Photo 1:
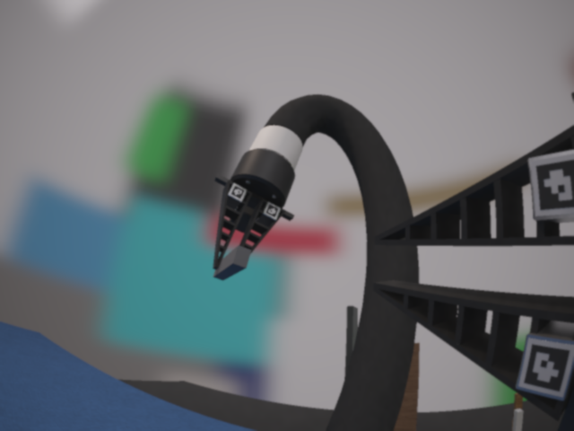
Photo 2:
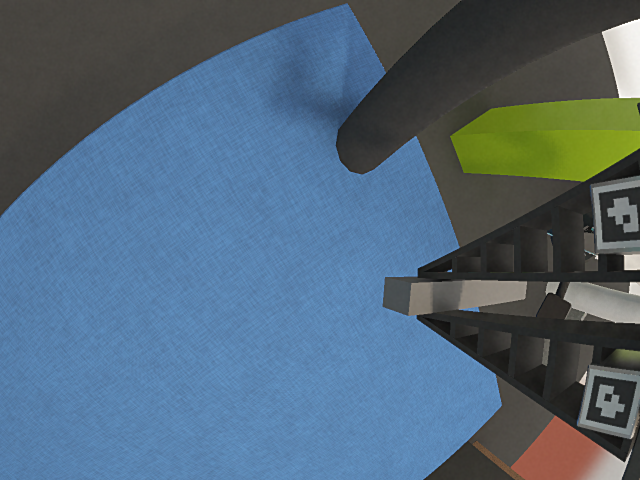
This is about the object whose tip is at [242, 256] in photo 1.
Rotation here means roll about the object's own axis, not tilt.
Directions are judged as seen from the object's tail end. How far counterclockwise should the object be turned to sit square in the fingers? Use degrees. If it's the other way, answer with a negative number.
6
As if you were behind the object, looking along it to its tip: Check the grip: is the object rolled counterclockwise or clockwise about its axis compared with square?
clockwise
